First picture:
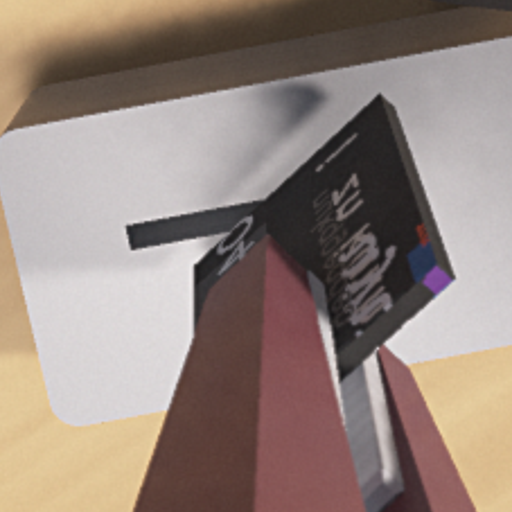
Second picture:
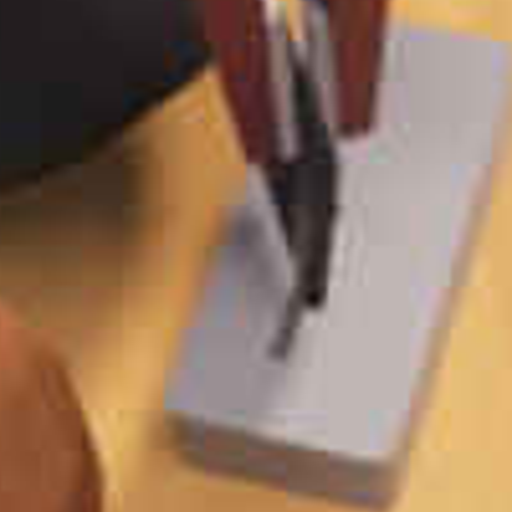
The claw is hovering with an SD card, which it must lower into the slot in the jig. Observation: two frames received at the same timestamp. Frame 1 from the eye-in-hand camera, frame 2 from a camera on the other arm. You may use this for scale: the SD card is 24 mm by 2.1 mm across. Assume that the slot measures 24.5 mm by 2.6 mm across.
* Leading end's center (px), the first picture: (293, 186)
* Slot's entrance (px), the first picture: (254, 214)
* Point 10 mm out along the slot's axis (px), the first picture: (251, 254)
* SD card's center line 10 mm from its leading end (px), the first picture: (301, 236)
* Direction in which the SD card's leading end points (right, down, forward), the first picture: [-0.11, -0.28, 0.95]
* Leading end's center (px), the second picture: (291, 236)
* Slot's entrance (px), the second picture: (305, 279)
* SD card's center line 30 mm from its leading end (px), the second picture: (302, 94)
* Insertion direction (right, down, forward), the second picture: [0.04, 0.53, 0.85]
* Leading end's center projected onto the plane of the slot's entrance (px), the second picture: (293, 248)
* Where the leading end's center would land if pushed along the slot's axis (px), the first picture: (293, 176)

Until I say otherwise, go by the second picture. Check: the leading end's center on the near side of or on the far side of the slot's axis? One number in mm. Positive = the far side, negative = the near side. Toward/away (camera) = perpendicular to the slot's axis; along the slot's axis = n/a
5

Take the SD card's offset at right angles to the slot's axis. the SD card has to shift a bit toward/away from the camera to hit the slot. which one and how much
toward, 5 mm

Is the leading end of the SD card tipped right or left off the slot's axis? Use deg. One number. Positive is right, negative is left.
-7

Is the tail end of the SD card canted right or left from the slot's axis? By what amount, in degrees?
Right, 7°

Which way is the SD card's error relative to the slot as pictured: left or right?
Left

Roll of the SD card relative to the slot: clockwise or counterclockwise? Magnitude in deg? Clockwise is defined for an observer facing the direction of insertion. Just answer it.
Counterclockwise, 34°

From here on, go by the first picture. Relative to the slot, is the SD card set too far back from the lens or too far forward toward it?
Too far forward toward the lens, 4 mm.
